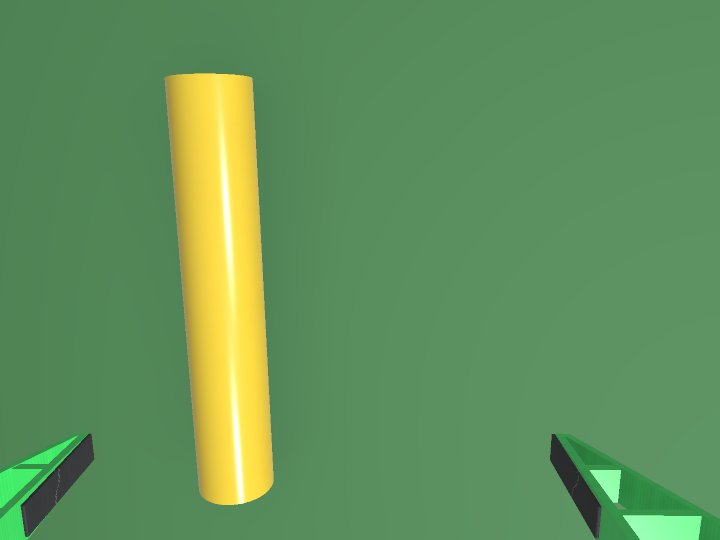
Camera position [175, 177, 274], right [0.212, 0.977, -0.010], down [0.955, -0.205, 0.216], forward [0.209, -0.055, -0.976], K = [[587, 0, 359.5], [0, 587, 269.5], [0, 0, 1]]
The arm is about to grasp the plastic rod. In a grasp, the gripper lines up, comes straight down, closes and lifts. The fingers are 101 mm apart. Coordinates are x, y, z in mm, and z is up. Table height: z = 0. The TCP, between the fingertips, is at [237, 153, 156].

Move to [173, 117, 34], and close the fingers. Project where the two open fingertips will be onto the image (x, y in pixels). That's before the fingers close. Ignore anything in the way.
[94, 168] and [344, 167]

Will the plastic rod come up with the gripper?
No.

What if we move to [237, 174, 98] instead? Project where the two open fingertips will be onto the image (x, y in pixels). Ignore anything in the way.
[238, 340] and [559, 340]

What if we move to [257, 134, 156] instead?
[37, 538] and [476, 539]

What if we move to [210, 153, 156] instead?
[50, 331] and [532, 330]

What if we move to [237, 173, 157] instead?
[176, 432] and [643, 432]

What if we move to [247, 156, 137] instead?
[146, 442] and [542, 443]
